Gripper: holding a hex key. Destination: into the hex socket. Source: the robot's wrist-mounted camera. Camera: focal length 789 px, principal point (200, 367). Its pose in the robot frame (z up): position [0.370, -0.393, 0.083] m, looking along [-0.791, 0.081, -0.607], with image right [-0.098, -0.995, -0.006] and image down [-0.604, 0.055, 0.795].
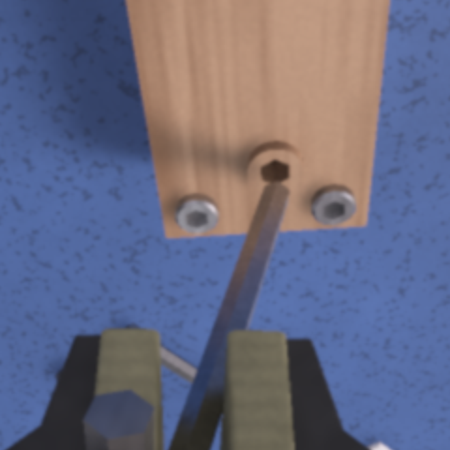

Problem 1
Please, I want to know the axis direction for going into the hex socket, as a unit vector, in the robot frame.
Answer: [0.00, 0.00, -1.00]
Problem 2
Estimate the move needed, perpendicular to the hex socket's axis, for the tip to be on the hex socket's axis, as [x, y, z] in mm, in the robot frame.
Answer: [0.2, 0.0, 0.0]
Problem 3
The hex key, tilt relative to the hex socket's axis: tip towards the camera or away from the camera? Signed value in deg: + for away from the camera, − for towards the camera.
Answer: 12
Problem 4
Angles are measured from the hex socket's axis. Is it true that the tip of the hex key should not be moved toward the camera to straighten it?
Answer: No
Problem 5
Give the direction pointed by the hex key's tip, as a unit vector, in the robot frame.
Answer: [-0.20, -0.21, -0.96]
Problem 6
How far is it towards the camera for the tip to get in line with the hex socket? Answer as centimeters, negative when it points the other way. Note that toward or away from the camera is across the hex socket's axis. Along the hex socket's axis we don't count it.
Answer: 0.02
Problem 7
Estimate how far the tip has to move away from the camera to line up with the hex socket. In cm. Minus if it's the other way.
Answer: -0.02
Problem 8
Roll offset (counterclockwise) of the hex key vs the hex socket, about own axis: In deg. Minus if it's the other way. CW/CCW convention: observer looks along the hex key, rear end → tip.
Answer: -6
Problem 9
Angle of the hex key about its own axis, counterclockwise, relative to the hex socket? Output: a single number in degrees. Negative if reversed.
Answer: -6
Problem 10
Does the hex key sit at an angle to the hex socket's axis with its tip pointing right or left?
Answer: right
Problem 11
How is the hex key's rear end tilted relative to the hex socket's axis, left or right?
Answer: left
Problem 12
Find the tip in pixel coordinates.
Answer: (276, 193)
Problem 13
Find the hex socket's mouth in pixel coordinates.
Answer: (275, 172)
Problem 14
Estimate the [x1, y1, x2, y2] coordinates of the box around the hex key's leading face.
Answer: [263, 180, 289, 205]
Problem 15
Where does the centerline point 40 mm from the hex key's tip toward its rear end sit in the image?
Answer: (213, 381)
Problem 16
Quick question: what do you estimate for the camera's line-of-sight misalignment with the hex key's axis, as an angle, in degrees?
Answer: 30 deg
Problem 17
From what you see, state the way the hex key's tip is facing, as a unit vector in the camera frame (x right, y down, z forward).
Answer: [0.24, -0.65, 0.72]
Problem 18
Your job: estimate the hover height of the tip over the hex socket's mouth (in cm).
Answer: 0.43 cm
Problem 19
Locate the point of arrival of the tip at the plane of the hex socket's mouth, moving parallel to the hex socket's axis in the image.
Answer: (275, 173)
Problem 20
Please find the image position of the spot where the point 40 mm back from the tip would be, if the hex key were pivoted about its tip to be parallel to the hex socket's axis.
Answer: (295, 432)
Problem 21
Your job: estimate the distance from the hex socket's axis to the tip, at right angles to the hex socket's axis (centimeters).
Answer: 0.02 cm
